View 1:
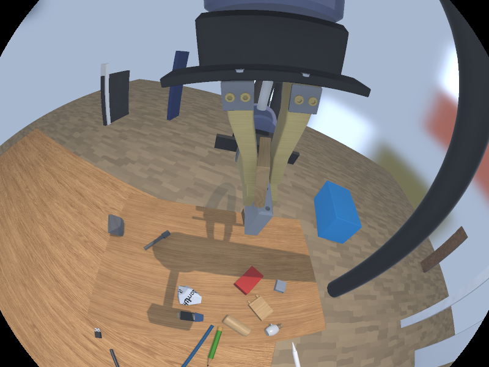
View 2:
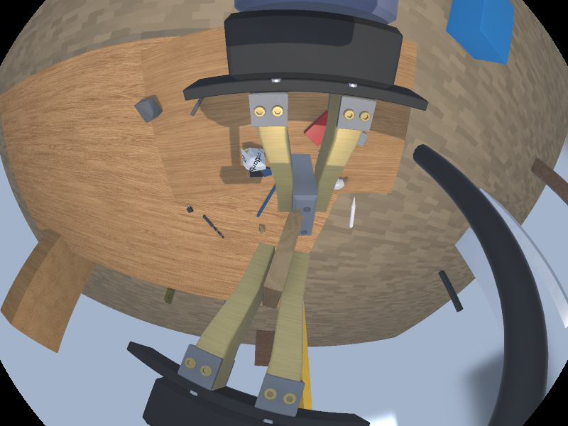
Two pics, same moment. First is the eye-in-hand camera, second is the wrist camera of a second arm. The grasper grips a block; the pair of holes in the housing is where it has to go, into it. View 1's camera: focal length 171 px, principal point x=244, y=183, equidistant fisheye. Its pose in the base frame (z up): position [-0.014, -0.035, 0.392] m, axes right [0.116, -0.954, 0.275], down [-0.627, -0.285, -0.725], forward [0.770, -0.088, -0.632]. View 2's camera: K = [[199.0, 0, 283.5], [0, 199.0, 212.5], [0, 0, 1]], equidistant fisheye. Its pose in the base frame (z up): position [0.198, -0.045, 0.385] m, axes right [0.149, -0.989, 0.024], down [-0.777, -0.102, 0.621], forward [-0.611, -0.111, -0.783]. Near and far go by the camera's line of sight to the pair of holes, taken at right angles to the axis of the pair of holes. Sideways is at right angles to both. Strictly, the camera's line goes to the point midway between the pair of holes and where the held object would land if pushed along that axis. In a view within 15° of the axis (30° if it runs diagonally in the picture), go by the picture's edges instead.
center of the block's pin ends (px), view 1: x=260, y=196
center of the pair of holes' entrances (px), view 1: x=266, y=198
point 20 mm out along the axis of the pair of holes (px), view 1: x=274, y=185
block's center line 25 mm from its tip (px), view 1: x=261, y=179
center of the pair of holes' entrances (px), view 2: x=305, y=221
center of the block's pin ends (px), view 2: x=294, y=222
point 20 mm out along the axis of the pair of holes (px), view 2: x=307, y=245
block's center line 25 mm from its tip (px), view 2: x=285, y=251
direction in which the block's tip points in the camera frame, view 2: [0.26, -0.70, 0.66]
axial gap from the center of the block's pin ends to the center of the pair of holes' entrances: 0.9 mm
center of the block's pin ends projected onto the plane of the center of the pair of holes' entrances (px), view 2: x=294, y=221
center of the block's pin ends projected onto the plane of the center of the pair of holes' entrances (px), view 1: x=259, y=196
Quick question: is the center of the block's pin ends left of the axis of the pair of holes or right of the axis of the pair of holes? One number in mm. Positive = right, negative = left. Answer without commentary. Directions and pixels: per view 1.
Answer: -6.8
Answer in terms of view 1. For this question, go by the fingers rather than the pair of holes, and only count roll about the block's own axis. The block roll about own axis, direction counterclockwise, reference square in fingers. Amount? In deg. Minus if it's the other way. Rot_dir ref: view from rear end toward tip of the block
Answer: -7
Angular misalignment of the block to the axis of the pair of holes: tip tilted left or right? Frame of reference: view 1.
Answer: right
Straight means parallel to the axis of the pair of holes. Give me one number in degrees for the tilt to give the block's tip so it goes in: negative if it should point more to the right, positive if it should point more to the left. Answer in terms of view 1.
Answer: +13°
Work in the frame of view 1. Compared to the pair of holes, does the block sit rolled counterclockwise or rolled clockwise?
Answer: clockwise
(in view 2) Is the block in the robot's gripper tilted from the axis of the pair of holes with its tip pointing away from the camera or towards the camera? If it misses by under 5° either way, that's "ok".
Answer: ok
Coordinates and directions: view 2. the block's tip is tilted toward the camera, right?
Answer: no
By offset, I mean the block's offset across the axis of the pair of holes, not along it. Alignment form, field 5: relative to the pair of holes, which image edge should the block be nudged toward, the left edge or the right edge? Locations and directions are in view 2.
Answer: Right edge
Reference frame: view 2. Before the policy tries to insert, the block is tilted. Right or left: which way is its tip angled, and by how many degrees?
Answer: Right, 15 degrees
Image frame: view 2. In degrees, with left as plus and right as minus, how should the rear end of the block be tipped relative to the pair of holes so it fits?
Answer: -15°
